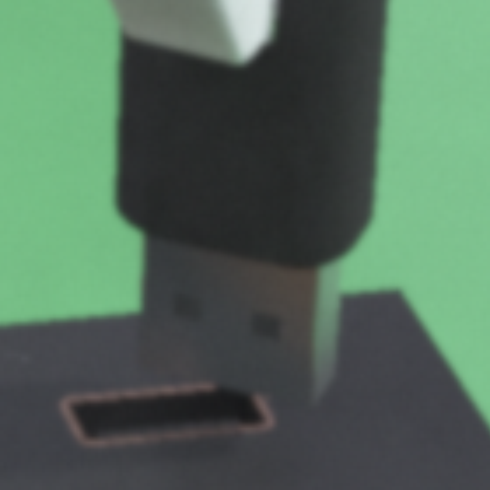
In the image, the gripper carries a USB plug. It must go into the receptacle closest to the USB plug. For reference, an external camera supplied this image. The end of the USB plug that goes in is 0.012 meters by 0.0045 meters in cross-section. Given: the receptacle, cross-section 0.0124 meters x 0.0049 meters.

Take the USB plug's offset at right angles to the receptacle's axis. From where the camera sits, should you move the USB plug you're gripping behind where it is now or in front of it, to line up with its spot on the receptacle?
In front
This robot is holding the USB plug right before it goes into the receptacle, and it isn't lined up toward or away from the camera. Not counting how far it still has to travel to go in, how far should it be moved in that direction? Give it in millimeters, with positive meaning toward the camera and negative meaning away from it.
+1.1 mm
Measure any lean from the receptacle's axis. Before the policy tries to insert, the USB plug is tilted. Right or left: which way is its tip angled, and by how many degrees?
Right, 3 degrees
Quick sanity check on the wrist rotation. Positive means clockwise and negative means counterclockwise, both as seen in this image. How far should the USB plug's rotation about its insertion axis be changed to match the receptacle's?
-38°
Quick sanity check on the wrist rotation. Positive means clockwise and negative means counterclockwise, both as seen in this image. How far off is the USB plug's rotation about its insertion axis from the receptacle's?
38°
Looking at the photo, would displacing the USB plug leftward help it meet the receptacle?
Yes
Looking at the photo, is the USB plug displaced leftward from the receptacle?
No
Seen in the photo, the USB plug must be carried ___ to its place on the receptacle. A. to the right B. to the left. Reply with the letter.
B
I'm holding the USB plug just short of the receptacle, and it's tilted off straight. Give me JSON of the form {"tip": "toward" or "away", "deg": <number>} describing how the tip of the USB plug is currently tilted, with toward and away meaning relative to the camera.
{"tip": "away", "deg": 3}
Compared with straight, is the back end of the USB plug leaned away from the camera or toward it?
Toward the camera
